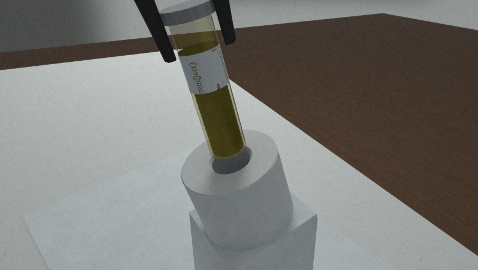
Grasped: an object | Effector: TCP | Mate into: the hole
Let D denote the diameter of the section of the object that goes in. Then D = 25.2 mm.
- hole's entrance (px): [230, 158]
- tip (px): [228, 149]
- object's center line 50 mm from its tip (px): [208, 82]
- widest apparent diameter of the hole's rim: 40 px
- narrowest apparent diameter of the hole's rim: 23 px
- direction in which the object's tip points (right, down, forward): [0.24, 0.85, 0.46]
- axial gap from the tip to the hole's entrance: 7.1 mm
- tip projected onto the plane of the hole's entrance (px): [231, 157]
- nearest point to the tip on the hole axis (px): [227, 150]
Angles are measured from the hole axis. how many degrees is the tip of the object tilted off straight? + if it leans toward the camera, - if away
+5°
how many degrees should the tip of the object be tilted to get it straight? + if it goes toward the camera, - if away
-5°
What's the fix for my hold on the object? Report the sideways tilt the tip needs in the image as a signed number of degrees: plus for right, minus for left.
3°
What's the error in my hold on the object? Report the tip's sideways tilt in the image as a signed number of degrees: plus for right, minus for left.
-3°
